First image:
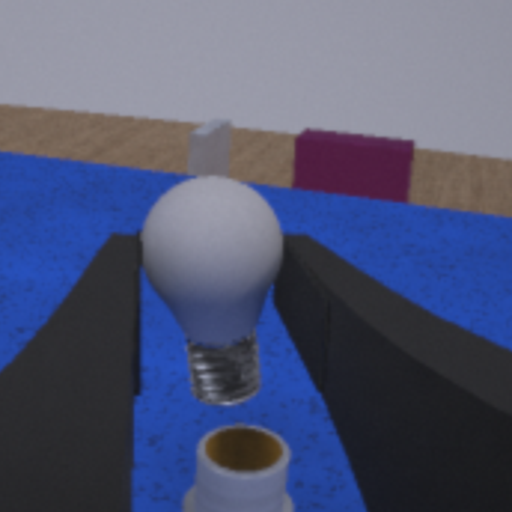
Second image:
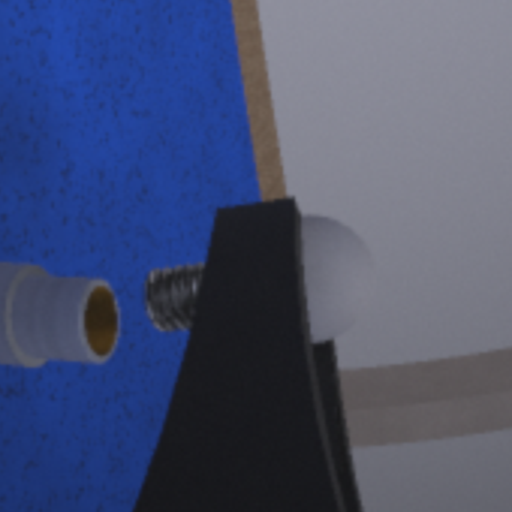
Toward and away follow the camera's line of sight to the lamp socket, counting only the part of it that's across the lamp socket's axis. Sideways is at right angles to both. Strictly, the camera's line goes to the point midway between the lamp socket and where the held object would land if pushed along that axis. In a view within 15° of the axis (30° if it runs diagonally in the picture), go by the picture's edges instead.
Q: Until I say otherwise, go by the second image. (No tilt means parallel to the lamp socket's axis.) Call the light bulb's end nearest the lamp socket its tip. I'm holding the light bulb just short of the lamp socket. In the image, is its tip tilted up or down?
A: Down
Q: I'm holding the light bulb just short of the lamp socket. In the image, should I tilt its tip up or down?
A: Up
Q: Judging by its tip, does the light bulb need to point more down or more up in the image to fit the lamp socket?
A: up
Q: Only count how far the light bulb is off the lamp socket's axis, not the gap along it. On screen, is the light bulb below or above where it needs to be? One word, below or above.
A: above
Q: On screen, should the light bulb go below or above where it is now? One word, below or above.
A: below
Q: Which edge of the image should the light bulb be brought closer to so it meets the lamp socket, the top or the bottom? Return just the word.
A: bottom
